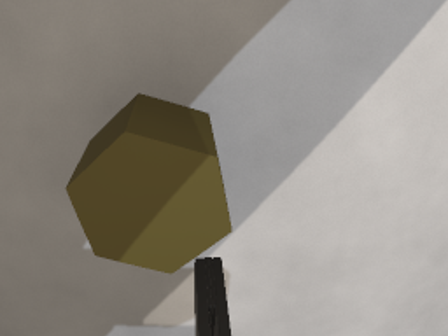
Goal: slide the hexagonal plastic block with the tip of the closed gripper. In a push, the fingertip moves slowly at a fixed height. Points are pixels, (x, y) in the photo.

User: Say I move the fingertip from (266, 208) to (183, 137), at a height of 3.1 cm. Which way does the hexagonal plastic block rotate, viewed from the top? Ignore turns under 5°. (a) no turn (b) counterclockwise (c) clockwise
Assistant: b
